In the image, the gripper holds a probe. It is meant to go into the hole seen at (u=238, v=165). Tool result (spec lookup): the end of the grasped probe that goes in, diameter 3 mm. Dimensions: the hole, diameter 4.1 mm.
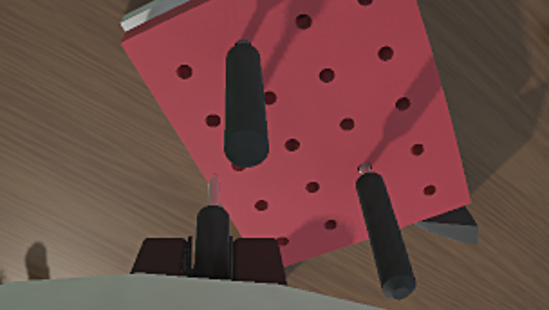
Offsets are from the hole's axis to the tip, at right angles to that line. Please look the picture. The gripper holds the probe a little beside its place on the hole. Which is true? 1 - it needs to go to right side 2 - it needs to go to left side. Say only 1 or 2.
1
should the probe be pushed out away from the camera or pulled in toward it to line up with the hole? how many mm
pulled in toward the camera, 1.1 mm
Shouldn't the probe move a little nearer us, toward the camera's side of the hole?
Yes
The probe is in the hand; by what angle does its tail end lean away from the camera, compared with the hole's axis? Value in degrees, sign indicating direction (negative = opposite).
-1
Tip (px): [214, 173]
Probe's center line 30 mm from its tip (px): [212, 246]
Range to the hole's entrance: 16.0 cm
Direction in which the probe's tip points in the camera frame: [0.00, -0.64, 0.77]
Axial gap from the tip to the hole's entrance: 2.5 mm
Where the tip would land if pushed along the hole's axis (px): [215, 168]
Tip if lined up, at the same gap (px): [238, 170]
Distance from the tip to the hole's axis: 6.6 mm
